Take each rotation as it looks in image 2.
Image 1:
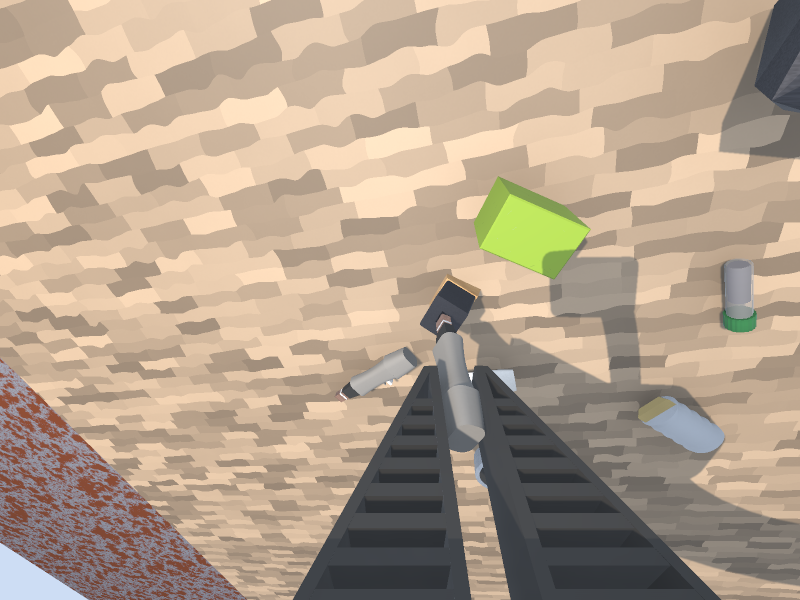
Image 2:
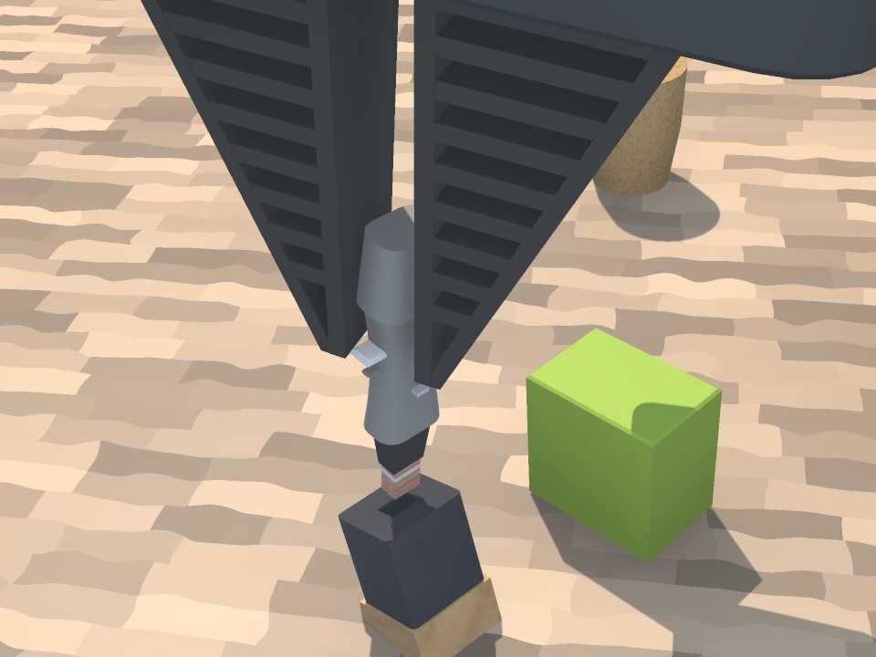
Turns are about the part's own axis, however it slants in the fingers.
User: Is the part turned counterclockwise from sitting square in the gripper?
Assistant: no
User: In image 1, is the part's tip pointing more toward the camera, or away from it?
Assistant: away
